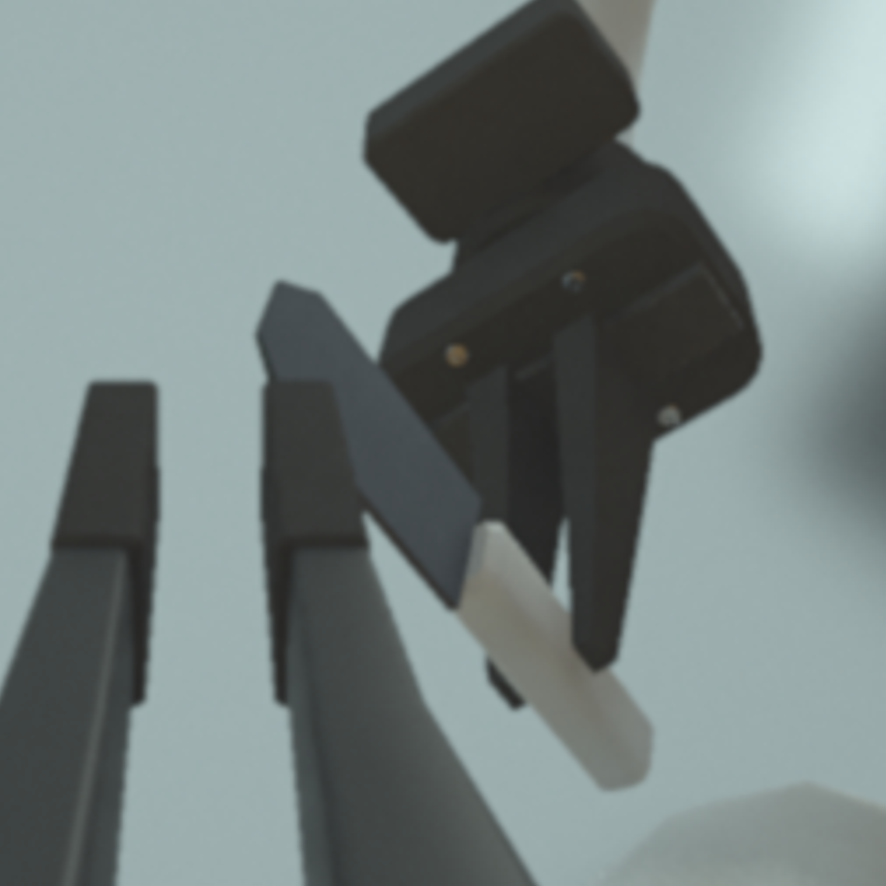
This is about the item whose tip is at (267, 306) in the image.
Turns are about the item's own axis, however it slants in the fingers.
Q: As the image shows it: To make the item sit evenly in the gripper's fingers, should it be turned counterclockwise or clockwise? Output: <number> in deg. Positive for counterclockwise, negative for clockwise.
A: 10
